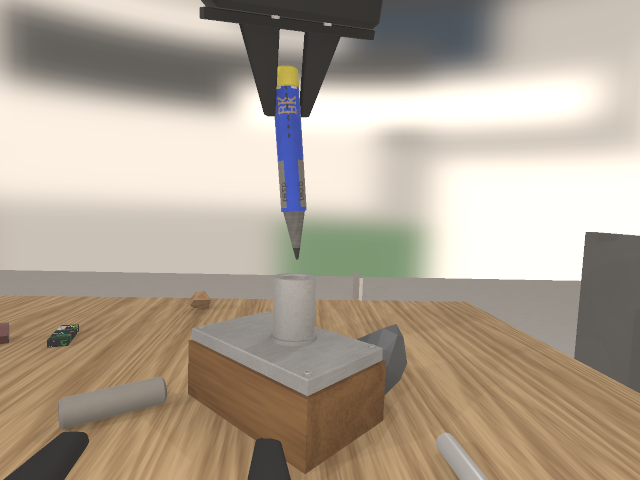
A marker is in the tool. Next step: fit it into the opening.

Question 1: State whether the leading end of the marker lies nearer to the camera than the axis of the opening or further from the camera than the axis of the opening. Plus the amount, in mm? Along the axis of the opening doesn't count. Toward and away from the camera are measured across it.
Can't tell exactly from this view: probably between 1.0 mm further and 19.0 mm further. I'd look again from closer, or from another side.

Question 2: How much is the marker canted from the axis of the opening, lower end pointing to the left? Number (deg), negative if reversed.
-5.4

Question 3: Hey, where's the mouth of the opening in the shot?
(295, 276)

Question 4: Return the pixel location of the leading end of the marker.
(297, 259)

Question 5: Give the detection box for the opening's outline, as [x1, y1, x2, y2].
[282, 274, 308, 279]

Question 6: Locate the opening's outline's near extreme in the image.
(295, 279)

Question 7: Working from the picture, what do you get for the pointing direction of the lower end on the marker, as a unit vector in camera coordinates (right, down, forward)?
[0.06, 0.99, 0.12]

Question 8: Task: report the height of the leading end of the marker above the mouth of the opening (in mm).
11.9
